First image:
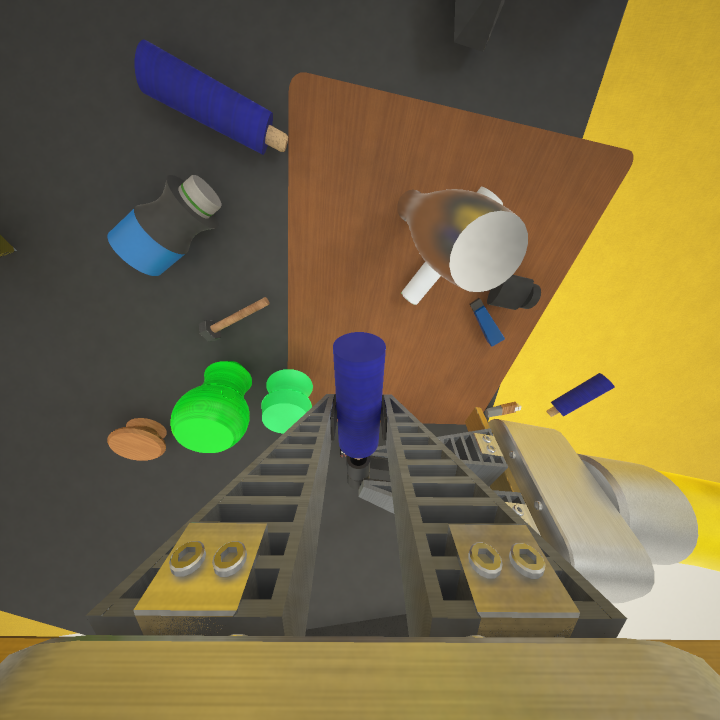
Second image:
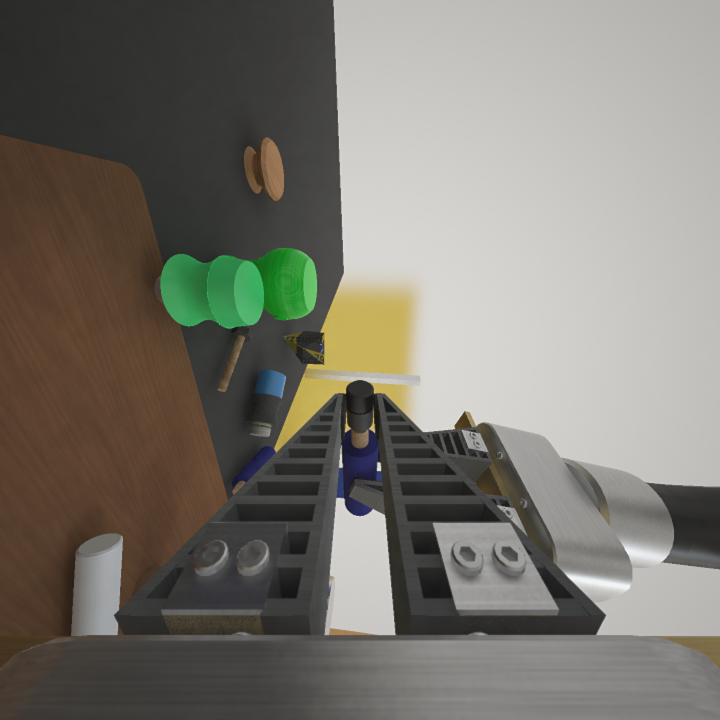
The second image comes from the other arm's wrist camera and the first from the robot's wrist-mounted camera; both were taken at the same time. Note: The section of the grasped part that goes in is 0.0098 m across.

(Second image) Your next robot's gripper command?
It's lined up and straight, so push it straight in.

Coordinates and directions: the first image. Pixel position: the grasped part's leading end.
[358, 453]

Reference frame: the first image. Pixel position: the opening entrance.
[358, 458]

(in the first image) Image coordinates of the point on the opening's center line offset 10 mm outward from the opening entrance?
[358, 447]

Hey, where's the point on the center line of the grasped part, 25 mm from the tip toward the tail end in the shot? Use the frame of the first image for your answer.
[358, 424]

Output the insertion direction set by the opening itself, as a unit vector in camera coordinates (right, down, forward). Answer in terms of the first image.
[-0.01, 0.80, 0.60]

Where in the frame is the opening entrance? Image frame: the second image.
[359, 421]

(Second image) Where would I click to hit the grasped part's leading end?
[359, 427]

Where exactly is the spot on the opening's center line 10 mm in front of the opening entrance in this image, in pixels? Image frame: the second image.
[359, 433]

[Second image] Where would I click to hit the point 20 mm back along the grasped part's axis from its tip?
[359, 451]

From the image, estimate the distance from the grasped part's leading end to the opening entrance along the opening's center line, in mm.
5.0

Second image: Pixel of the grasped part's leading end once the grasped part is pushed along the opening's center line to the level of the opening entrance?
[359, 421]

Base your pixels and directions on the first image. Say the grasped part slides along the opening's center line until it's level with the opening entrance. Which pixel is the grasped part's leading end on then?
[358, 458]
